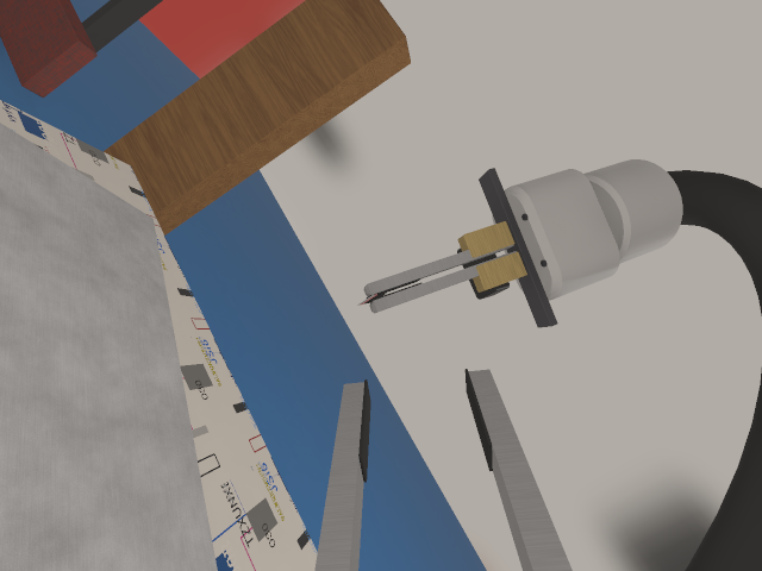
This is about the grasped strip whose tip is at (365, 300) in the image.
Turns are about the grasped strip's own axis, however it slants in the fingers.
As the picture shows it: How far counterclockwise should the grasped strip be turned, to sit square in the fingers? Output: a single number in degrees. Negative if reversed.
-12
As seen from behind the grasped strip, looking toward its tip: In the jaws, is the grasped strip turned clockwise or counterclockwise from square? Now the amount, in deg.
clockwise, 12 degrees
